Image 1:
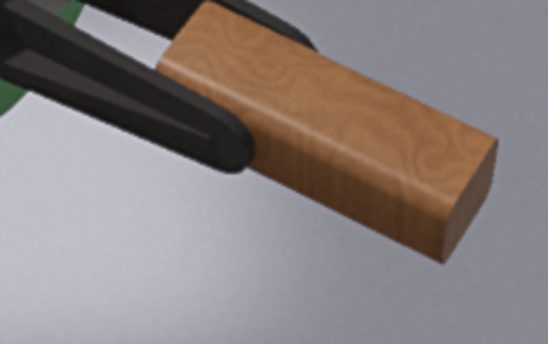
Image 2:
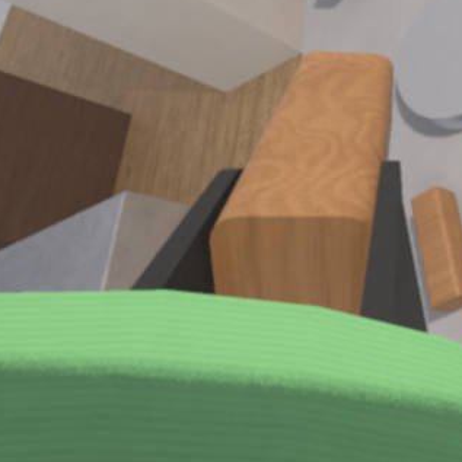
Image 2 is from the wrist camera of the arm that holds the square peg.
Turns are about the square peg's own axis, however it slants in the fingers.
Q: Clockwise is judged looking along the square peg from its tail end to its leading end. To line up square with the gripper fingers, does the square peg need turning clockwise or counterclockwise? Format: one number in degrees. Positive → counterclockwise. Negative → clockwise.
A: 5
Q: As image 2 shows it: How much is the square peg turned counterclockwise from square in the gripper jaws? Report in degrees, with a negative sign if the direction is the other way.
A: -5
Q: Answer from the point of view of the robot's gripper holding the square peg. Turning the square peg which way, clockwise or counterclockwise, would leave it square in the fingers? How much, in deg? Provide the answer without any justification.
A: Counterclockwise, 5°
